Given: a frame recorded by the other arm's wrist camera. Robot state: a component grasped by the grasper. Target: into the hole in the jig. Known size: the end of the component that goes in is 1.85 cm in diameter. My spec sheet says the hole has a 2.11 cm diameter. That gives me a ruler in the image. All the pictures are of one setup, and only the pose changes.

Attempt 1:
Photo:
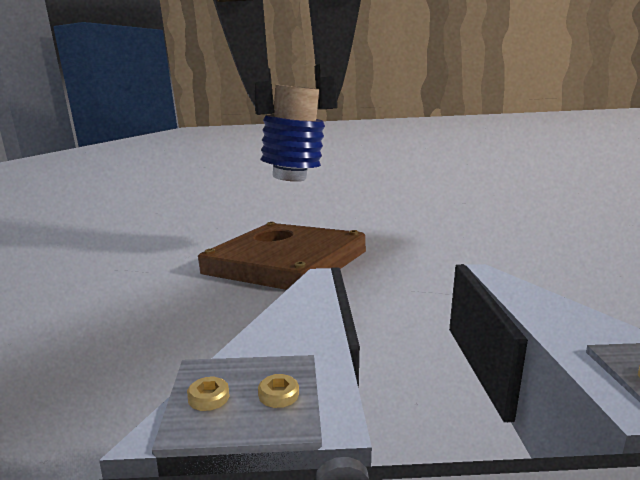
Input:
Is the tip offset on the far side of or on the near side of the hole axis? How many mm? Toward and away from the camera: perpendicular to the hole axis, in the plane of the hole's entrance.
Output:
far side, 2 mm
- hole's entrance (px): (273, 235)
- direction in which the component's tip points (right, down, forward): [-0.11, 0.95, 0.30]

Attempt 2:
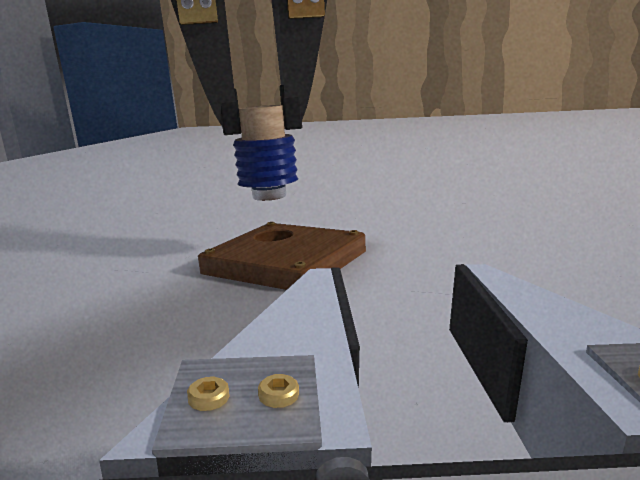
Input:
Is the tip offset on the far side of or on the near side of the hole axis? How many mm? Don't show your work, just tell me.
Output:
0 mm
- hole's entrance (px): (273, 235)
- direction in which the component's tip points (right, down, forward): [0.07, 0.95, 0.30]

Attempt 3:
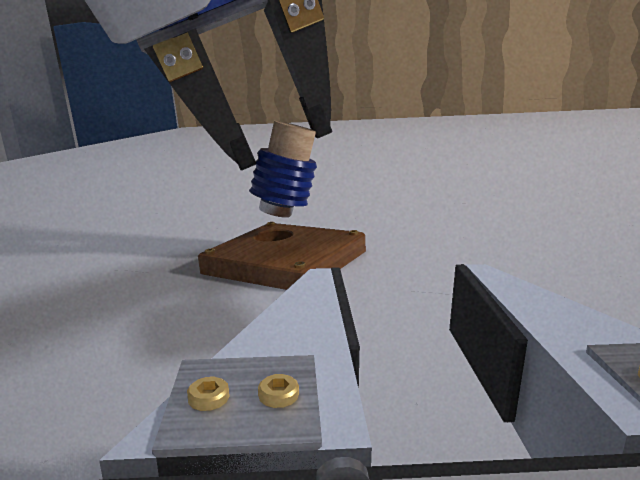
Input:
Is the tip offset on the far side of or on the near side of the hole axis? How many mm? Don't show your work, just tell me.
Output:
near side, 1 mm
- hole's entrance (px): (273, 235)
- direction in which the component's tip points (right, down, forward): [-0.24, 0.94, 0.26]

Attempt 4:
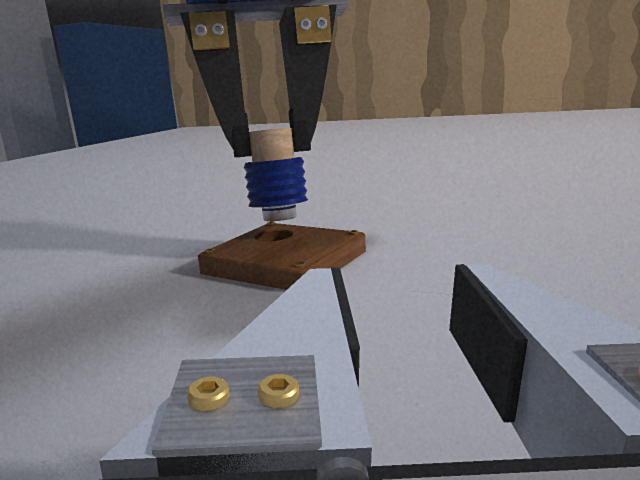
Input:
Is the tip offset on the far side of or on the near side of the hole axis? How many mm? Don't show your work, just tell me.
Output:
near side, 2 mm
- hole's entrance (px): (273, 235)
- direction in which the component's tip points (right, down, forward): [0.10, 0.98, 0.18]

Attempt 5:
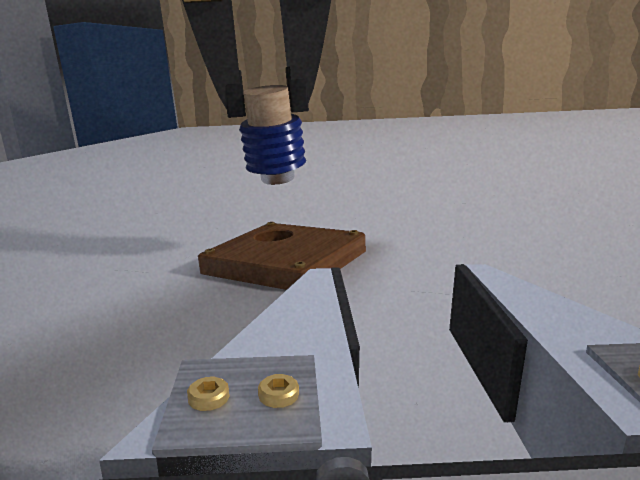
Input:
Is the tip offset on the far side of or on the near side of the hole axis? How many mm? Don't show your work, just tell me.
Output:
far side, 3 mm
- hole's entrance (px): (273, 235)
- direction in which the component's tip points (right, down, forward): [0.10, 0.88, 0.46]

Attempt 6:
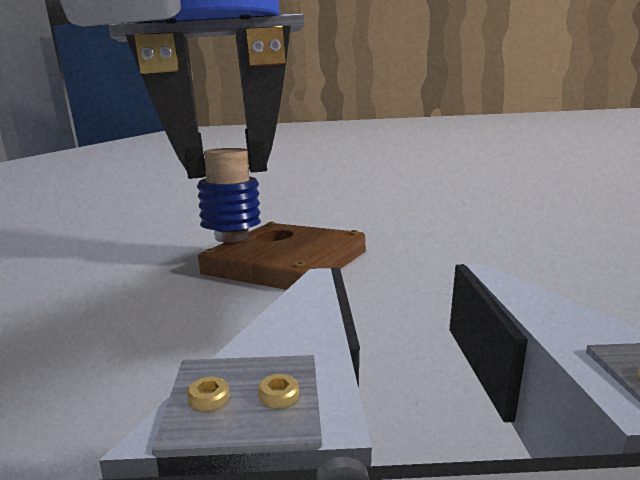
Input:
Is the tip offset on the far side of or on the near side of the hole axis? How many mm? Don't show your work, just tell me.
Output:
near side, 1 mm
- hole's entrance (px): (273, 235)
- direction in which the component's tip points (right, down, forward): [0.01, 0.96, 0.28]

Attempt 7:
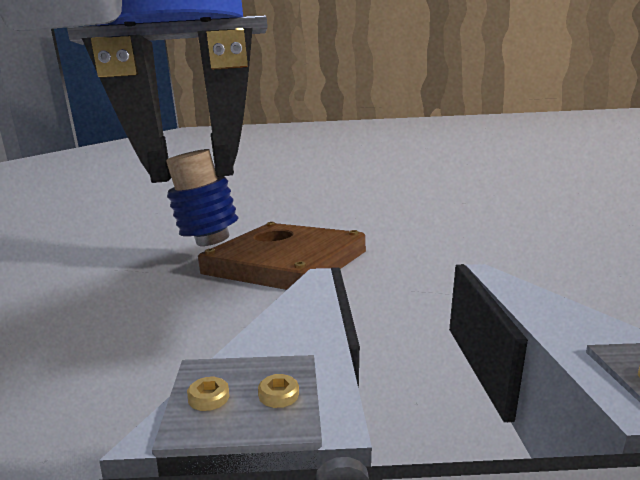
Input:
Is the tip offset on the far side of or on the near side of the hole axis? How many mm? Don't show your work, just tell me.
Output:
near side, 1 mm
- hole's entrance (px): (273, 235)
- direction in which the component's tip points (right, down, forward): [0.21, 0.93, 0.31]

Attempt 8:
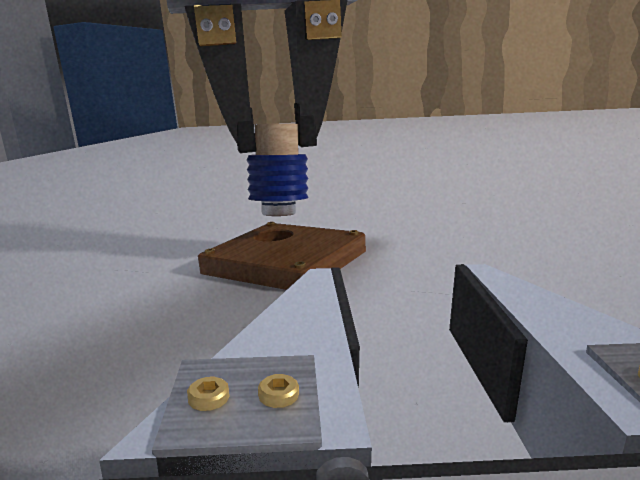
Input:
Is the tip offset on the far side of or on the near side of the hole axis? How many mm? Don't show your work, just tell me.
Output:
near side, 3 mm
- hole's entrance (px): (273, 235)
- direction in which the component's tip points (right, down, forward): [0.01, 0.98, 0.19]
